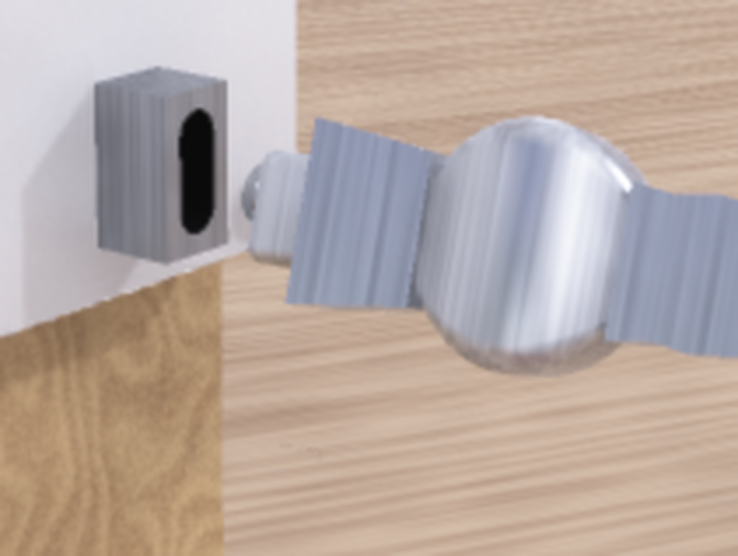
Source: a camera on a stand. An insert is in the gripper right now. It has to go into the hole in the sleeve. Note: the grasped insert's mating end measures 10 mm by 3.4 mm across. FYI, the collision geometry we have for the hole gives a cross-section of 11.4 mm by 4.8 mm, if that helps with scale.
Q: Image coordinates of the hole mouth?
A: (197, 172)
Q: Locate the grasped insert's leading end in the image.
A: (263, 205)
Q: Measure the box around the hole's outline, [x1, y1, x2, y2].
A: [179, 108, 214, 234]
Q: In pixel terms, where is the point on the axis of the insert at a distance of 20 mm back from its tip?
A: (474, 239)
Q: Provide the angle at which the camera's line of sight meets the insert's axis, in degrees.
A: 64
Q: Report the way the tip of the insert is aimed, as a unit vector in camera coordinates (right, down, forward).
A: [-0.90, -0.17, 0.39]
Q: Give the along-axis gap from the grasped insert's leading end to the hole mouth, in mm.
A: 7
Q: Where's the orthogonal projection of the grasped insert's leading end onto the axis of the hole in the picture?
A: (262, 186)
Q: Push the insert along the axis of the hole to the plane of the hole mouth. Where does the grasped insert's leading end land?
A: (197, 191)
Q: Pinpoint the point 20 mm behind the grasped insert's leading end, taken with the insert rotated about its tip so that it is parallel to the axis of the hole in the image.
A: (451, 247)
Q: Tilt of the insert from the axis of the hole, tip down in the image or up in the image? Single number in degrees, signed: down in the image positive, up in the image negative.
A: 3
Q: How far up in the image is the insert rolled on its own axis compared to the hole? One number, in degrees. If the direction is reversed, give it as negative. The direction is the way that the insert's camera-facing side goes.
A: 19
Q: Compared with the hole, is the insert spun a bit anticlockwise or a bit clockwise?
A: clockwise
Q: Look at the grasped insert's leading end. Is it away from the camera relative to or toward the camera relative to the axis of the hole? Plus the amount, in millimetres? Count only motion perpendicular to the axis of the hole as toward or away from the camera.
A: 1 mm away
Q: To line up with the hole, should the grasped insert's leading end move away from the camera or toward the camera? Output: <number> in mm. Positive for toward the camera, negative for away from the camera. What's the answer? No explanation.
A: 1
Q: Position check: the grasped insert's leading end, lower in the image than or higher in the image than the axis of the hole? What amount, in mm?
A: 2 mm lower
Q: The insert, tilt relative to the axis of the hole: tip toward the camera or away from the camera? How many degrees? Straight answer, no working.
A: 11 degrees toward
